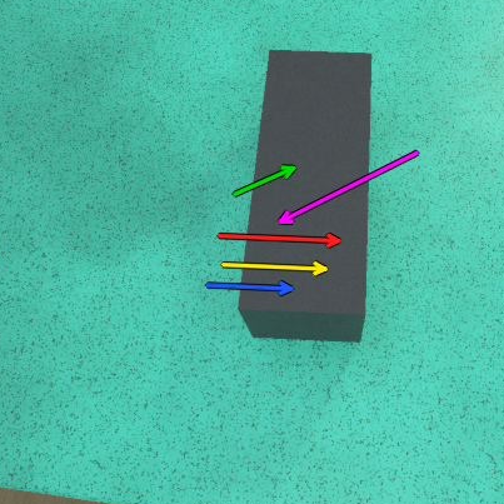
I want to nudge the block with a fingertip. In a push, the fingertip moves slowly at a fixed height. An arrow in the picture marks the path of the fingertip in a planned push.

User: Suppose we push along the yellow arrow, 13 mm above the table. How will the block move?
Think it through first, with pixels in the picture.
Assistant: The push goes from (223, 264) to (324, 269).
In the picture, it goes mostly right.
The center of mass is at (313, 192). Projected to the push's height, it's at (314, 203).
The push's line passes below the center of mass.
Pushing right, below the center of mass, turns it counterclockwise.
Answer: It slides, and turns counterclockwise by about 30° (seen from above).
